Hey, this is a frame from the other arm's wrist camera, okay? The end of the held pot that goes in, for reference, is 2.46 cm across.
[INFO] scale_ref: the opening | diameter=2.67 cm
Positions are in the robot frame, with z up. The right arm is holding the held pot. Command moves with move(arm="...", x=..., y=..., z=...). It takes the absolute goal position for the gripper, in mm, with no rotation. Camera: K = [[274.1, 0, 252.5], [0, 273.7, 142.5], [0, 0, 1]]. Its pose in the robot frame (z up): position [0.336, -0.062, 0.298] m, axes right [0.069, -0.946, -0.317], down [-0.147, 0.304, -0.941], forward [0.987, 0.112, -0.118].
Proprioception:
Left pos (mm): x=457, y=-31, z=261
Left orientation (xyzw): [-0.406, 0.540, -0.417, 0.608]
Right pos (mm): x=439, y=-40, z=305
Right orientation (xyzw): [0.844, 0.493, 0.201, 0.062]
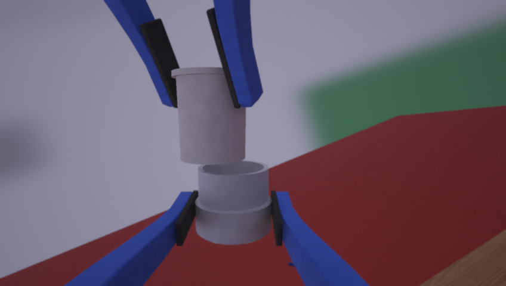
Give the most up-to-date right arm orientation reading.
[0.844, 0.493, 0.201, 0.062]
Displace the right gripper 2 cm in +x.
move(arm="right", x=459, y=-40, z=305)
